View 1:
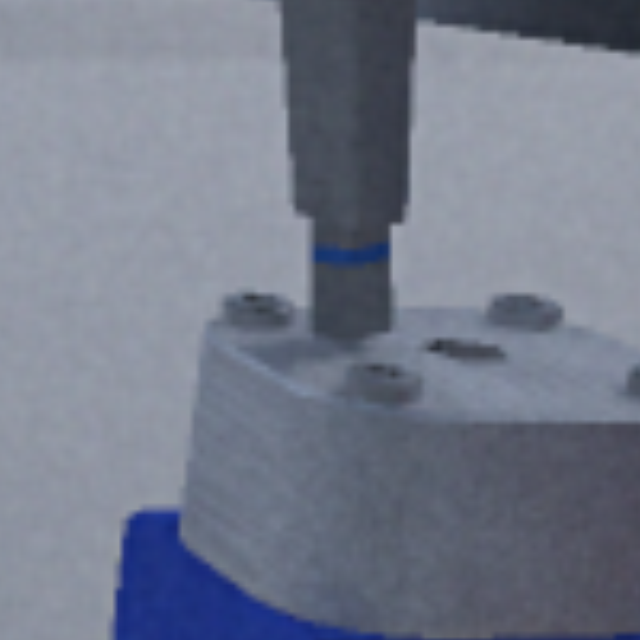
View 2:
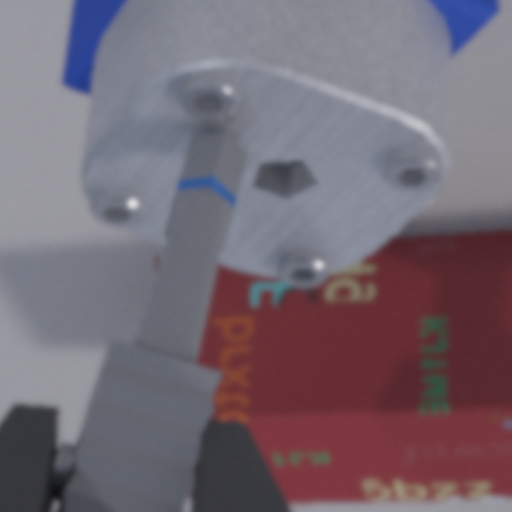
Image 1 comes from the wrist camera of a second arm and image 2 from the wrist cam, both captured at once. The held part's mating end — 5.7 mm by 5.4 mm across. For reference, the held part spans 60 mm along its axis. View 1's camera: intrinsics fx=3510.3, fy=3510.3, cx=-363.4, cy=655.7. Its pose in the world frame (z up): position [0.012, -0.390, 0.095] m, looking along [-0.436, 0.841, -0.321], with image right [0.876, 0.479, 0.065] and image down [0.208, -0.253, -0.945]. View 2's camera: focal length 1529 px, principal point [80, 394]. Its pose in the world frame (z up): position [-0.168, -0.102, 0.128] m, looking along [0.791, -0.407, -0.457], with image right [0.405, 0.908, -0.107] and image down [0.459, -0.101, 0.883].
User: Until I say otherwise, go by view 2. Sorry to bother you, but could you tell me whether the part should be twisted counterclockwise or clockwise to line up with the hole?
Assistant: Clockwise
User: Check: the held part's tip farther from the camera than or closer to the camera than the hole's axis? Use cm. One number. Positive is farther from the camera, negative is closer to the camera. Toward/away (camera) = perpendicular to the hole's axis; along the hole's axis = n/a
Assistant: -0.54
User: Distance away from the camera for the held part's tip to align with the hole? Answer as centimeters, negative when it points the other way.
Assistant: 0.54
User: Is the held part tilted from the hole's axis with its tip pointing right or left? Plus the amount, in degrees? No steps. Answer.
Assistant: right, 8°
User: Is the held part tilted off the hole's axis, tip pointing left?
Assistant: no
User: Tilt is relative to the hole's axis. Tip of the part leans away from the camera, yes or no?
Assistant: Yes
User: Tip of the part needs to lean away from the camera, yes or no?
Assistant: No
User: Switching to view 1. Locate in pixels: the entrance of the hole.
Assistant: [465, 350]
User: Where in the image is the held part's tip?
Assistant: [351, 330]
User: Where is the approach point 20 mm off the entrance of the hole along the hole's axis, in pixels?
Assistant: [505, 74]
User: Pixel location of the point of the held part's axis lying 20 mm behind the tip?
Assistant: [347, 55]
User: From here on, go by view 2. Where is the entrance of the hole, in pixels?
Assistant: [284, 178]
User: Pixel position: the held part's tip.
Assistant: [217, 150]
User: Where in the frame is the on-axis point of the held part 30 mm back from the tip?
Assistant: [145, 414]
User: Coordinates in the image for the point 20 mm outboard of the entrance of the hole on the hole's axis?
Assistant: [274, 355]
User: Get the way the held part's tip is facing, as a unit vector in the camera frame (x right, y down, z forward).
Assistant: [0.25, -0.83, 0.49]
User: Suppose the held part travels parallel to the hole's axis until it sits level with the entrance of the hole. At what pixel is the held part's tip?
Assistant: [218, 141]
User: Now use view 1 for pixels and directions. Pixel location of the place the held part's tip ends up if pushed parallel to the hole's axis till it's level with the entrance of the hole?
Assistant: [349, 343]
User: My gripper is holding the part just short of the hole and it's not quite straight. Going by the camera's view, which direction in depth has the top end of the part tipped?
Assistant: Toward the camera
